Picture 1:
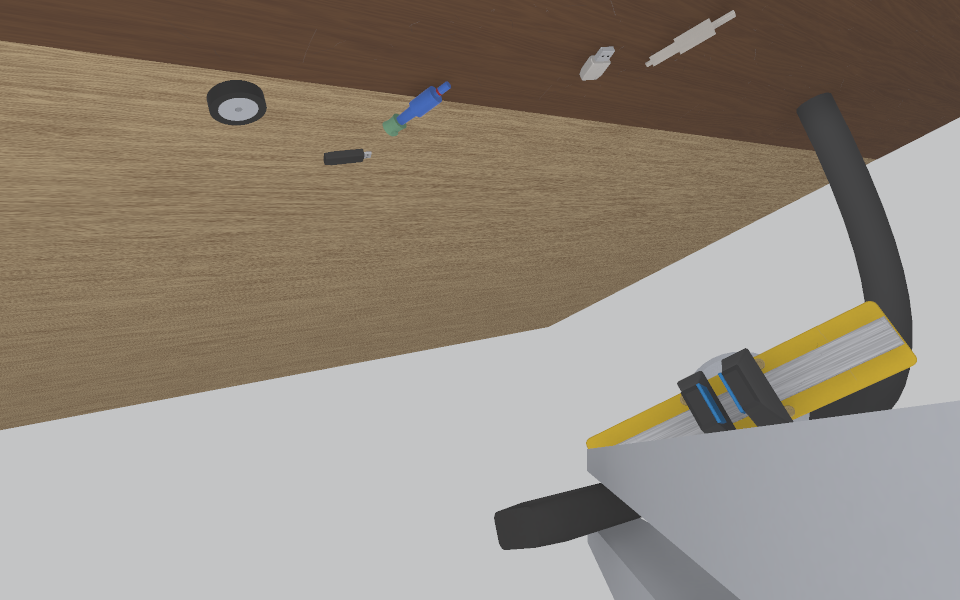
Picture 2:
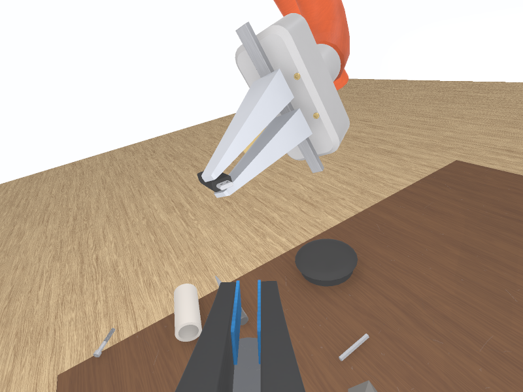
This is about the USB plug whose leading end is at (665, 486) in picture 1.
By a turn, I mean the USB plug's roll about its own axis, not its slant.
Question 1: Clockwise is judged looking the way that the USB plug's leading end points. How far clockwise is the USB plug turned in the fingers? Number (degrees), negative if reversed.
-18
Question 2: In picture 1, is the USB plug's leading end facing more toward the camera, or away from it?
away
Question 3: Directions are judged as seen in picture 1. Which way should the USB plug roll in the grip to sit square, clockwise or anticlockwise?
clockwise
